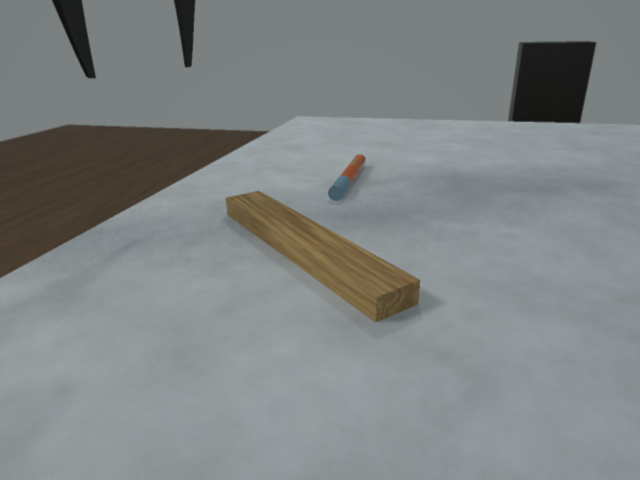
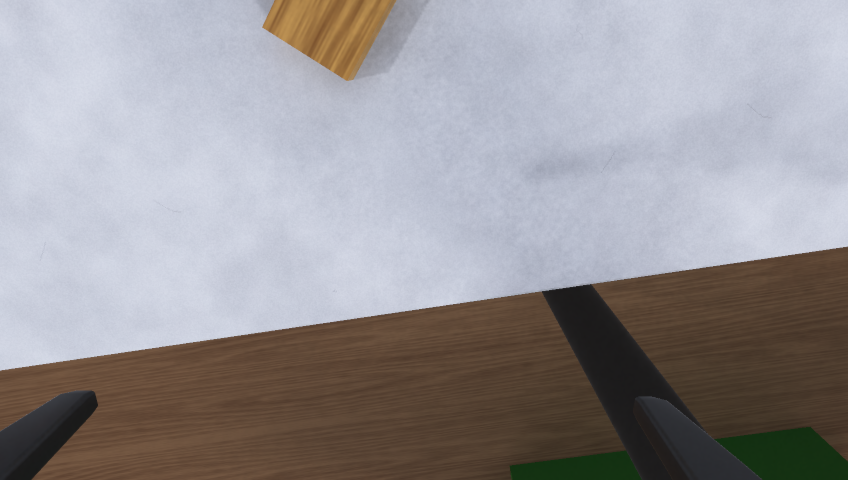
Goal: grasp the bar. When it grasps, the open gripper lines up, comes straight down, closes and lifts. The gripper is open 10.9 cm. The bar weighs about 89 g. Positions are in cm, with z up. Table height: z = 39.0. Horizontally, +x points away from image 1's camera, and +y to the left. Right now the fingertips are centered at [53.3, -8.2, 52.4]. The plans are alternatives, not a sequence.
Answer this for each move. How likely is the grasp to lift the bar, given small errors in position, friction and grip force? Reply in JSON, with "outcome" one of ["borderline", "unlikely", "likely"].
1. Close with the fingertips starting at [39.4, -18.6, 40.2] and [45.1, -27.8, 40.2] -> {"outcome": "likely"}
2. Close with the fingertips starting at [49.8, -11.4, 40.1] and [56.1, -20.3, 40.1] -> {"outcome": "likely"}
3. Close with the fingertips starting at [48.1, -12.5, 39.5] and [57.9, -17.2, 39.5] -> {"outcome": "unlikely"}
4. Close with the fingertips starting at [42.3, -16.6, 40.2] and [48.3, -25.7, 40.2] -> {"outcome": "likely"}
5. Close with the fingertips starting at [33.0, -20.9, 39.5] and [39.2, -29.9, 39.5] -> {"outcome": "likely"}
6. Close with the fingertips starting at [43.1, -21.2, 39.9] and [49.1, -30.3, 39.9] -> {"outcome": "unlikely"}
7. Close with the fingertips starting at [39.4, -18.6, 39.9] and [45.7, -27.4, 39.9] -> {"outcome": "likely"}
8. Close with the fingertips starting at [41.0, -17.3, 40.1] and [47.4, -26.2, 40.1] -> {"outcome": "likely"}
